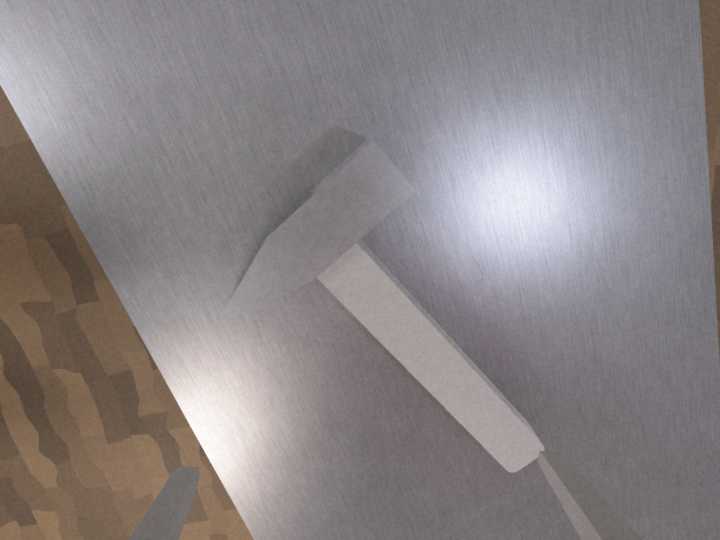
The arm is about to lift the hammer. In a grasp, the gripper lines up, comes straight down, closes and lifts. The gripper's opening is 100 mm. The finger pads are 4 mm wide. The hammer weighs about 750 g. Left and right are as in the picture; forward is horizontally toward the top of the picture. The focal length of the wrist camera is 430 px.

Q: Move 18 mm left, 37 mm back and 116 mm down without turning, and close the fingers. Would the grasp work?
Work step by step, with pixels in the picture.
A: Open fingertips: [234, 371] and [409, 365]
Their height above the table: 14 mm
Way in: a finger hits the hammer at [420, 375].
Answer: No

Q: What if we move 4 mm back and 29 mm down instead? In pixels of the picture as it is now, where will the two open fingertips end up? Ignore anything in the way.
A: [224, 417] and [500, 406]

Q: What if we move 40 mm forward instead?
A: [181, 345] and [557, 334]

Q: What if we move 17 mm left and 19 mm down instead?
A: [163, 430] and [465, 418]

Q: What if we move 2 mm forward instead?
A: [198, 467] and [539, 451]

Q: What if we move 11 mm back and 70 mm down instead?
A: [247, 373] and [466, 366]

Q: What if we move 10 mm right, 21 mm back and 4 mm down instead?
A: [242, 512] and [553, 496]

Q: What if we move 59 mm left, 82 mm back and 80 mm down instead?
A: [147, 487] and [341, 477]

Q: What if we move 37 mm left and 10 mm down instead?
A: [82, 453] and [409, 439]
